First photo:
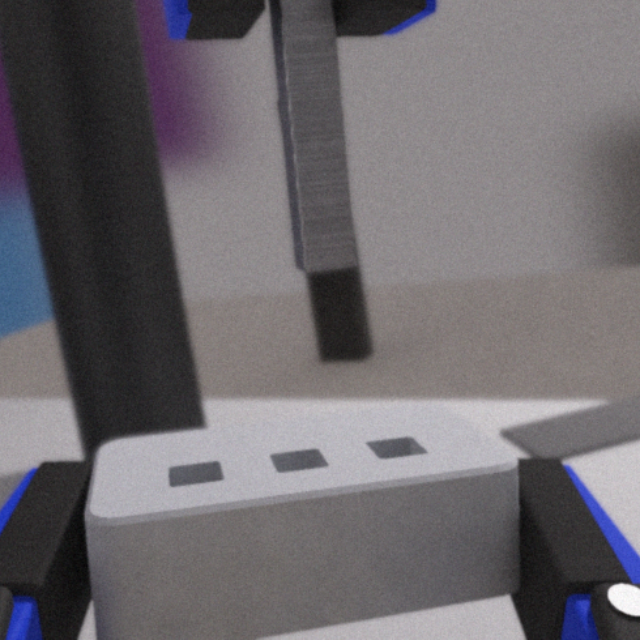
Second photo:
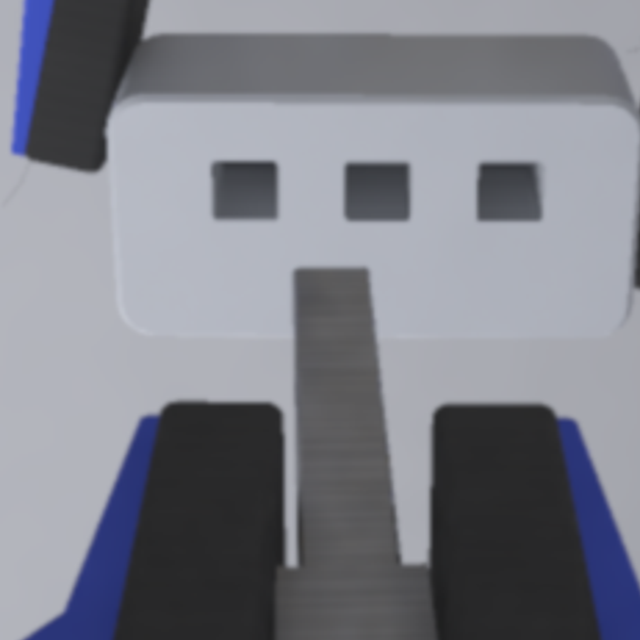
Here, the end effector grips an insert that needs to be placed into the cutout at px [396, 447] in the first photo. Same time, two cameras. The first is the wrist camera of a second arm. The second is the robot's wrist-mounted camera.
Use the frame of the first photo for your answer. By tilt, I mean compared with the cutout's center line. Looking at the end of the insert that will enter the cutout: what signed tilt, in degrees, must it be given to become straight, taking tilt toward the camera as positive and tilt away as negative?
2°
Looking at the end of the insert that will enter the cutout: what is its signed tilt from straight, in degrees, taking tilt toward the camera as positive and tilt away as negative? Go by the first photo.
-2°
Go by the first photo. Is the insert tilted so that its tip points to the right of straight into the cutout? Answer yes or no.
yes
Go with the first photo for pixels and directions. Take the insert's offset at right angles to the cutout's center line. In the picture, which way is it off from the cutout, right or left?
left
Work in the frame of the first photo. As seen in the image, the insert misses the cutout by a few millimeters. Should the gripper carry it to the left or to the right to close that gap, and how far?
To the right, 8.9 mm
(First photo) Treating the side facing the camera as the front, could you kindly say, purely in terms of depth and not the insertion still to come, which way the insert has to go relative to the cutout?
Toward the back
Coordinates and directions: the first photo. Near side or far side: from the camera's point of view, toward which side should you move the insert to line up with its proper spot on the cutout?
Far side
